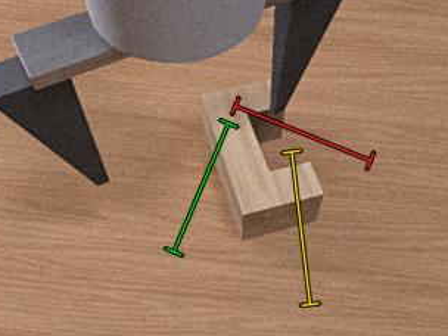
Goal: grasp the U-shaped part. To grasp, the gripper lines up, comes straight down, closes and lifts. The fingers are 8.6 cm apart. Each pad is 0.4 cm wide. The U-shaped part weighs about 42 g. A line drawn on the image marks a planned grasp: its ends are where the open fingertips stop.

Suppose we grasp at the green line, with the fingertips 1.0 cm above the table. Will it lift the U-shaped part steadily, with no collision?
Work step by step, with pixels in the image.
Open fingertips: (173, 251) and (228, 123)
Way in: a finger hits the U-shaped part at (231, 102).
Answer: No.
